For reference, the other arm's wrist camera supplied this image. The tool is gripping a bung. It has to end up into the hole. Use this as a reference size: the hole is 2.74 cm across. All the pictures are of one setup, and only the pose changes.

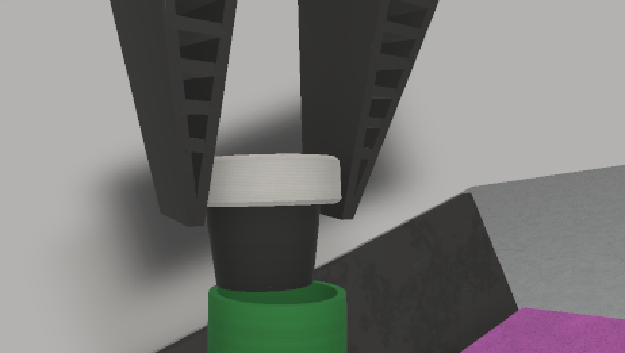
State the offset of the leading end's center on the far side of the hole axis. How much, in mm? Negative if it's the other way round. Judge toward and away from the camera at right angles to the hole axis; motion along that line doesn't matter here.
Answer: +5.4
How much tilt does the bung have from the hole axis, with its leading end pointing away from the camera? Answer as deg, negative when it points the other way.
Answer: -1
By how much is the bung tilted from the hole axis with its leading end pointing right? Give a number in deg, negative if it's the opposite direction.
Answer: +2

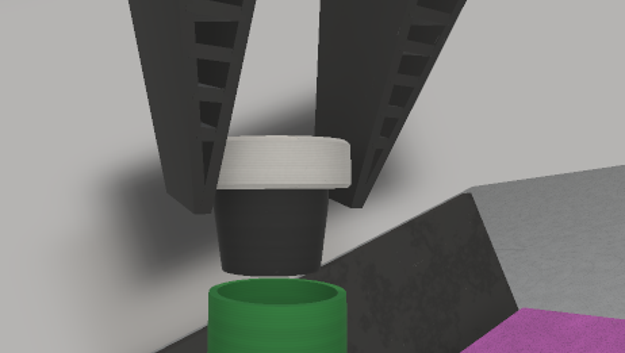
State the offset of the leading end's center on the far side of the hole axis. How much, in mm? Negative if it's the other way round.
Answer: +2.2
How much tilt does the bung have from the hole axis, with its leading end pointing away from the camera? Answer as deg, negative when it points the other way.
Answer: 0
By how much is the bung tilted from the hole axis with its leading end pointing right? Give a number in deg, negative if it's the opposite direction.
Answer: +1

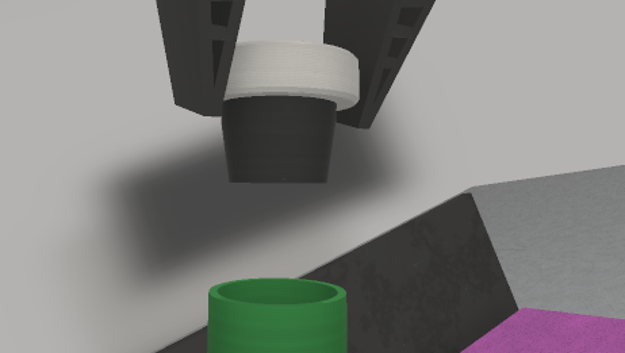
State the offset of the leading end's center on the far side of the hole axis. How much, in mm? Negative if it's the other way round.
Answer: 0.0
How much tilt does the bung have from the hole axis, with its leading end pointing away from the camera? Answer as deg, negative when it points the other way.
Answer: 0
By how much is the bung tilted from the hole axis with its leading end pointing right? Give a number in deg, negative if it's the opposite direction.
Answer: 0

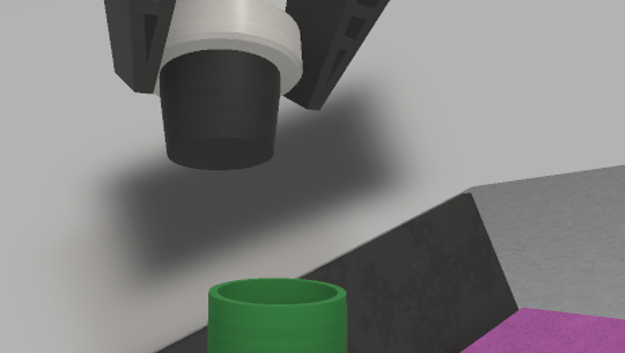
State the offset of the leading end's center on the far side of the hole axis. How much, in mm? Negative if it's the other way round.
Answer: -9.5
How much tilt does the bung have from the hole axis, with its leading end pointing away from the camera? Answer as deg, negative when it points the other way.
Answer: -15
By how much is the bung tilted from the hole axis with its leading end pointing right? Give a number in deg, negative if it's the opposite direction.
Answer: +2

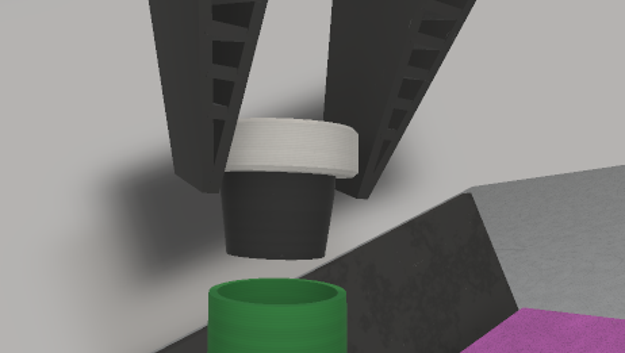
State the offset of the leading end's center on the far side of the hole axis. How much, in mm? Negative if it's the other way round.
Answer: +1.9
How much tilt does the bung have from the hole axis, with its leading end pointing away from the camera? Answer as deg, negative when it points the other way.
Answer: -2
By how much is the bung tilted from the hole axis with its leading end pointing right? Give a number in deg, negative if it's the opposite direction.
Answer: -1

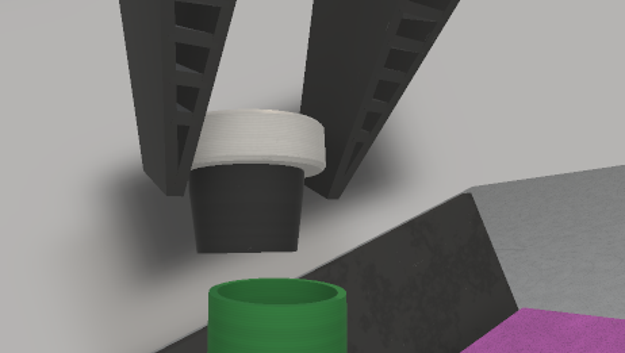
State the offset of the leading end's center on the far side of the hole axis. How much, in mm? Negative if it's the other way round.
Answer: +0.2
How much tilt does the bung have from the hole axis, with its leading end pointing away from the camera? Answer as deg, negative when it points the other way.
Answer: -7
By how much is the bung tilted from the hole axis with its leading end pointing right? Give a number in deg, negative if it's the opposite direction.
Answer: +1
